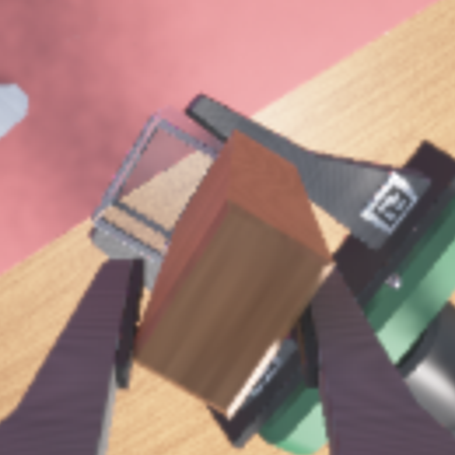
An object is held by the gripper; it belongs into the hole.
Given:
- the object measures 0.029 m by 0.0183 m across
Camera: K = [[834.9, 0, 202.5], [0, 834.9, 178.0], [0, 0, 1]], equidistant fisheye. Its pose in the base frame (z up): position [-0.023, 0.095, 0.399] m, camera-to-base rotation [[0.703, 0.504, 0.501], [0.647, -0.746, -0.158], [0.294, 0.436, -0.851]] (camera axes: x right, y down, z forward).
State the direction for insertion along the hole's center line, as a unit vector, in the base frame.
[0.44, 0.00, -0.90]
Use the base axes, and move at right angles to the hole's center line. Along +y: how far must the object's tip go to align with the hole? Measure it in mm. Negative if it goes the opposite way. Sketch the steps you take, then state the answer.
Move right ≈ -20.5 mm, along [0.68, 0.65, 0.34]
Move toward the bottom of the picture ≈ 0.1 mm, along [0.58, -0.76, 0.29]
y: -20.5 × 0.65 + 0.1 × -0.76 = -13.4 mm
=> -13.4
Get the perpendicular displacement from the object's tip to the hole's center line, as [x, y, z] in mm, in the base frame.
[-13.9, -13.4, -6.9]
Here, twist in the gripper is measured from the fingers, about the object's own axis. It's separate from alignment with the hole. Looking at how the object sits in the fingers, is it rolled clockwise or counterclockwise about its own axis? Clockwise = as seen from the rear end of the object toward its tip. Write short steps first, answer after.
Across its tip, its midline runs from x=209, y=177 to x=261, y=209
Square in the fingers, that would run from x=204, y=194 to x=266, y=193
So it's rolled about 32° clockwise
=> clockwise
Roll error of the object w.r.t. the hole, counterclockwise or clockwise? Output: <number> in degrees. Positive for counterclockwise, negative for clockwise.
0
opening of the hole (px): x=158, y=191
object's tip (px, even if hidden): x=235, y=193
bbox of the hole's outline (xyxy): [100, 125, 217, 255]
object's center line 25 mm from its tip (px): x=234, y=213
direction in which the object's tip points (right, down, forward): [0.05, -0.16, 0.99]
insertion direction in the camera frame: [0.05, -0.17, 0.98]
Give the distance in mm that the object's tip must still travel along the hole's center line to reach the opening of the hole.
Hard to tell when looking along the axis: about 0 to 17 mm. A side view would settle it.
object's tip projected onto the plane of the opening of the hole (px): x=235, y=191
